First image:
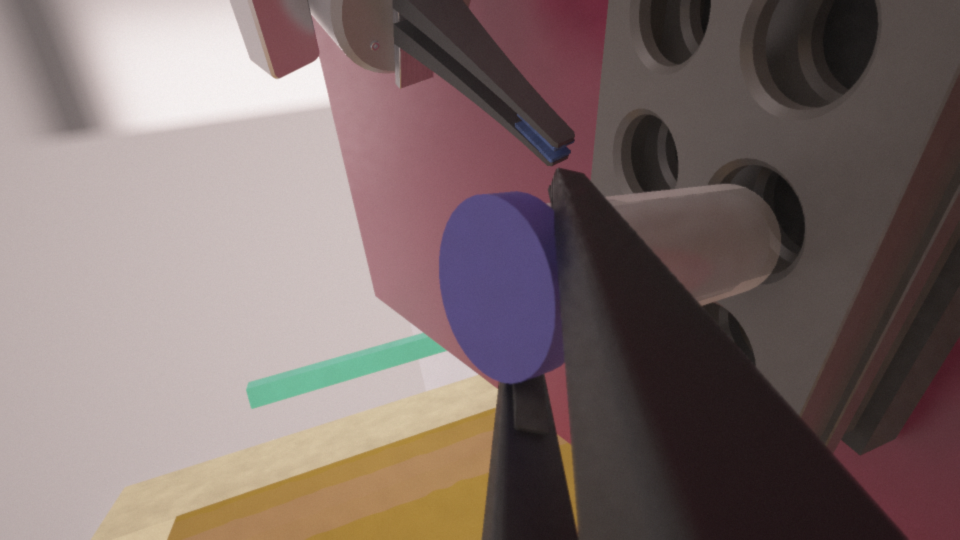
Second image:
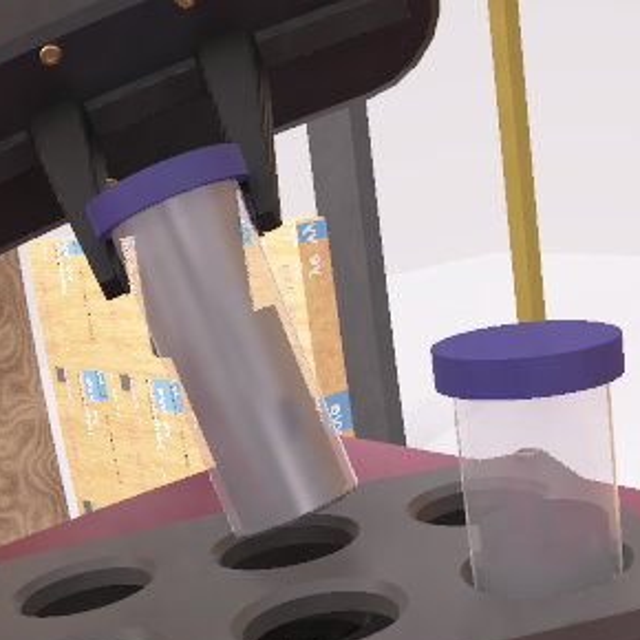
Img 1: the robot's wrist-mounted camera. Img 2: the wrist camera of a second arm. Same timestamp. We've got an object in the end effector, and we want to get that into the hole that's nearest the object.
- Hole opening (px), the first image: (748, 222)
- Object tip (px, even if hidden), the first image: (726, 238)
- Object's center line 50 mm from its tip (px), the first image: (573, 271)
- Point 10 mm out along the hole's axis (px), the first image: (714, 231)
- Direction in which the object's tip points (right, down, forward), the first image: [0.81, -0.15, 0.56]
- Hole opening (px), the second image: (284, 540)
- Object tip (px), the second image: (298, 513)
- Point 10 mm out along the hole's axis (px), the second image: (276, 491)
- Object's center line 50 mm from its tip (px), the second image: (198, 270)
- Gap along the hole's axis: 5 mm
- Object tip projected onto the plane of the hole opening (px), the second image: (302, 537)
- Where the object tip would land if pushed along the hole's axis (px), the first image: (742, 234)
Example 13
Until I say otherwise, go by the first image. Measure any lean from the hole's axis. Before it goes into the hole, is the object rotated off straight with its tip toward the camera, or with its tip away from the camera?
It's rotated with its tip away from the camera.
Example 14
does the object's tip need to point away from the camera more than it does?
no
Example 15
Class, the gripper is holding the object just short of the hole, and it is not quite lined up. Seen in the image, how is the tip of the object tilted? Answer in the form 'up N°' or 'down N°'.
down 2°
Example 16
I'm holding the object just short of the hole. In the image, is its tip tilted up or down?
Down
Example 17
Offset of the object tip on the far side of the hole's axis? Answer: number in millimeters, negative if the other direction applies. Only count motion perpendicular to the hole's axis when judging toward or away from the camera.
3
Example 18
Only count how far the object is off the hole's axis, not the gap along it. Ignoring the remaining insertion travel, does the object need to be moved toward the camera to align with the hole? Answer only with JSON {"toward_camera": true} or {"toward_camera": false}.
{"toward_camera": true}
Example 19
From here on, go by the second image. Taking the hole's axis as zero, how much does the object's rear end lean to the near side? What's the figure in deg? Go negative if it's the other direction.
-11
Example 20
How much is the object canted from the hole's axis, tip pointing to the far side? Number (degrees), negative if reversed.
-11
